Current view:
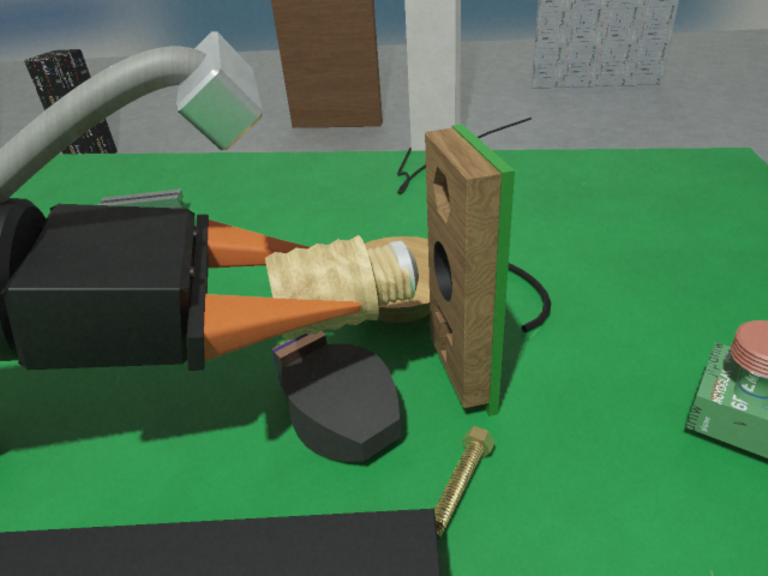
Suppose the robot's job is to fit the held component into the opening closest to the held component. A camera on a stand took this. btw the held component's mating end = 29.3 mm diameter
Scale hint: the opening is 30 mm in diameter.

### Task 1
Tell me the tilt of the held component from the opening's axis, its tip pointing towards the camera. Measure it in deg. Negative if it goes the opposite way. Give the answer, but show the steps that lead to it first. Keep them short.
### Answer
If it were straight, the held component would be seen about 79° from end-on
It's seen about 76° from end-on
Its tail end leans 79 - 76 = 3° closer to the camera, so its tip points farther from the camera
=> -3

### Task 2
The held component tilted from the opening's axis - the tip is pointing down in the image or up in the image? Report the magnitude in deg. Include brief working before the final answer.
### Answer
Tip at (413, 267)
50 mm back along its center line: (315, 289)
If it were straight, that would be at (314, 285)
The difference has a component of 3.5 px down in the image
At about 2.07 px/mm, that's 3.5 / 2.07 = 1.7 mm
Its tail end leans asin(1.7 / 50) = 2° that way, so its tip points up in the image
=> Up, 2°
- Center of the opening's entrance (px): (442, 271)
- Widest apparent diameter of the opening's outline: 61 px
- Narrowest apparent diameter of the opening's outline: 15 px
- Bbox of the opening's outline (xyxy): [433, 241, 452, 301]
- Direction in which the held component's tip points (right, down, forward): [0.96, -0.21, 0.18]
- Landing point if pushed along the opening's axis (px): (437, 263)
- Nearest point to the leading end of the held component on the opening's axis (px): (418, 275)
